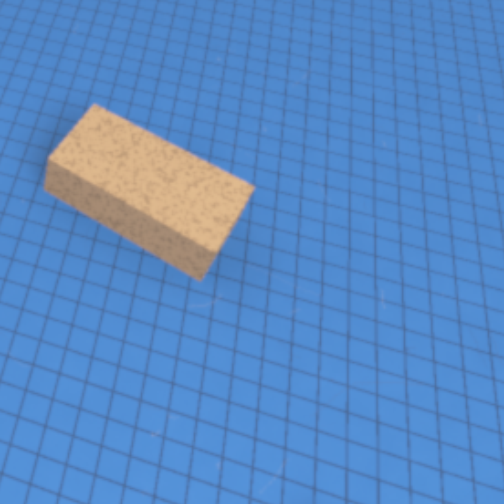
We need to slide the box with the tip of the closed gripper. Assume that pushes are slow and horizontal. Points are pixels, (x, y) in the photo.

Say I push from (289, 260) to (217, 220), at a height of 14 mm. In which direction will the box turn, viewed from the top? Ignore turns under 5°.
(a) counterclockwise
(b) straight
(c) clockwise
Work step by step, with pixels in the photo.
In the photo, it goes mostly left.
The center of mass is at (144, 188). Projected to the push's height, it's at (146, 182).
The push's line passes through the center of mass.
Pushing left, through the center of mass, slides it with almost no turn.
Answer: b
